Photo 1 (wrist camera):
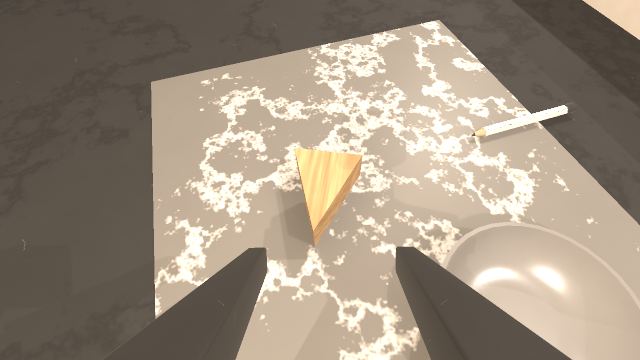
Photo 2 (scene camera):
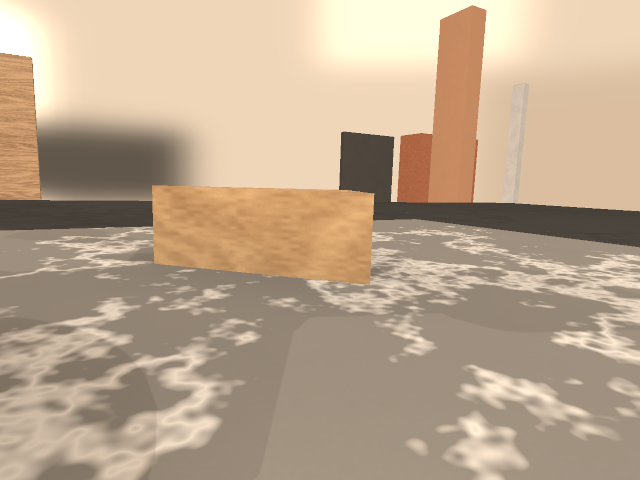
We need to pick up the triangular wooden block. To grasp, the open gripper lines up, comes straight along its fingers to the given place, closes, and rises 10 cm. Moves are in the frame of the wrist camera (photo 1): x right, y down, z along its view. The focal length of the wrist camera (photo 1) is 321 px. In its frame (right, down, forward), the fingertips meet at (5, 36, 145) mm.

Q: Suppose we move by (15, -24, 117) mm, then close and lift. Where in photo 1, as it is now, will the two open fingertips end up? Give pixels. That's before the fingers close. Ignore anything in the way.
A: (309, 194) and (380, 193)

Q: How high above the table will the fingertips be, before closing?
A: 31 mm

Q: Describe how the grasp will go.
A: A finger hits the triangular wooden block on the way in.
